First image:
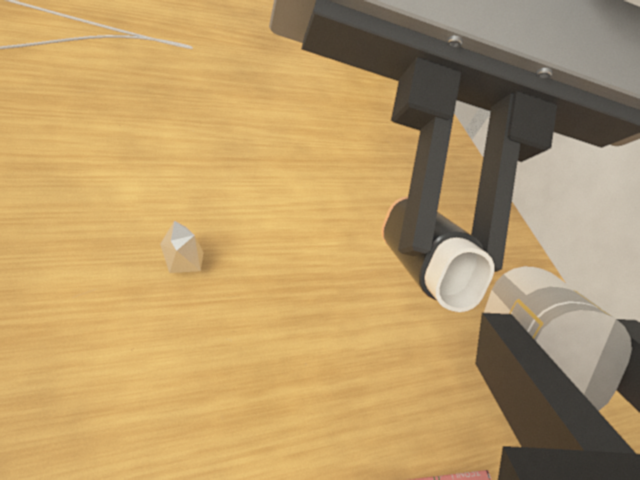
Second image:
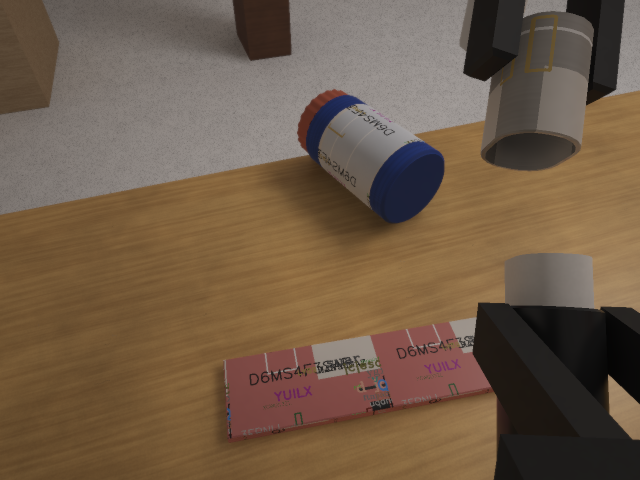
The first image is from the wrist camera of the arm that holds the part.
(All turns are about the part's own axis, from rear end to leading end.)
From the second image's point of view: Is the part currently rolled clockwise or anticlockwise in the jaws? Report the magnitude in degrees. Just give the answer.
11° anticlockwise
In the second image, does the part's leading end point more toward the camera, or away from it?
toward
